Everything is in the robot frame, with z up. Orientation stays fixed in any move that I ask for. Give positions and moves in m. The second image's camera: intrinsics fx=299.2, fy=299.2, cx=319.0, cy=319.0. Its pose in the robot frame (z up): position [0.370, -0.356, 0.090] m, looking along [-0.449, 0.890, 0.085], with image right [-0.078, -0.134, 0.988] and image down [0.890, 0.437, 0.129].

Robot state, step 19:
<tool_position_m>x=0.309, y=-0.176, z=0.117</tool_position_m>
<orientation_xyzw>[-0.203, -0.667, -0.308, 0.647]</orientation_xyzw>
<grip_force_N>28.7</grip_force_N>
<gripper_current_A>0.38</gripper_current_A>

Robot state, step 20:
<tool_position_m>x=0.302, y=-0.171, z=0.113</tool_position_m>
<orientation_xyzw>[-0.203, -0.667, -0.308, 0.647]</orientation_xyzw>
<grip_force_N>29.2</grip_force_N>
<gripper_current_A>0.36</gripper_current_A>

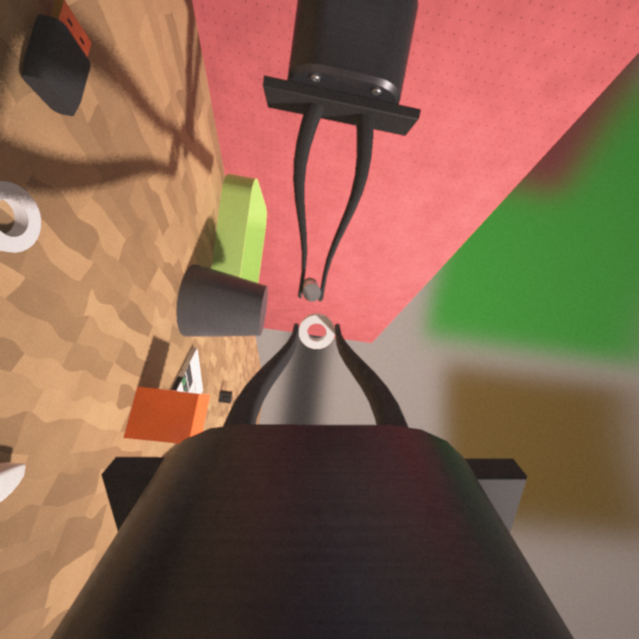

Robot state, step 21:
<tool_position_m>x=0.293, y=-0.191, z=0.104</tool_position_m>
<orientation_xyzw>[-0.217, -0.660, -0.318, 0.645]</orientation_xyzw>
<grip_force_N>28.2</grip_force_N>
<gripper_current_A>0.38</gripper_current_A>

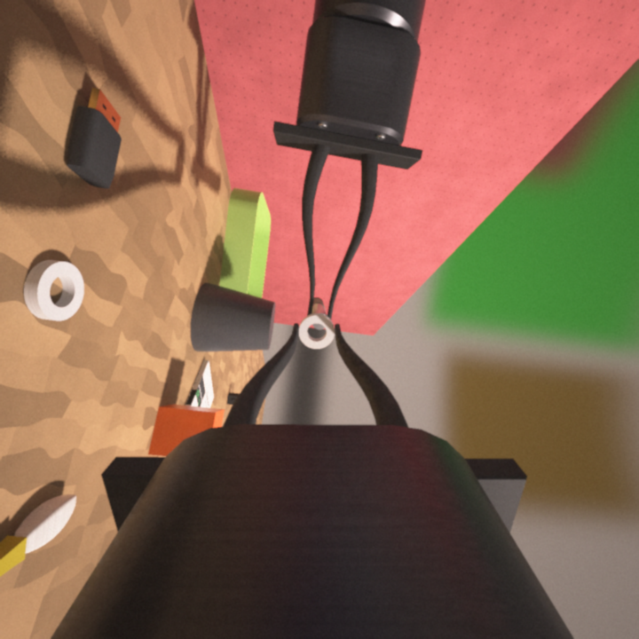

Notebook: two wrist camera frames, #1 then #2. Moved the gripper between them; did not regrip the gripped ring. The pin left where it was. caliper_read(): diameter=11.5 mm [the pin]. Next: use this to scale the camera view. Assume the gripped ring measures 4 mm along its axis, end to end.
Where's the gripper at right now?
x=0.293, y=-0.191, z=0.104
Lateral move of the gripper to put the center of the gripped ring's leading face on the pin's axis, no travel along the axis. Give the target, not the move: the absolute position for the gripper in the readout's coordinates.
x=0.292, y=-0.192, z=0.107
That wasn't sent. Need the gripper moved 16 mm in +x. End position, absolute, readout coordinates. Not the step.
x=0.309, y=-0.191, z=0.104
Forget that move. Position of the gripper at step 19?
x=0.309, y=-0.176, z=0.117
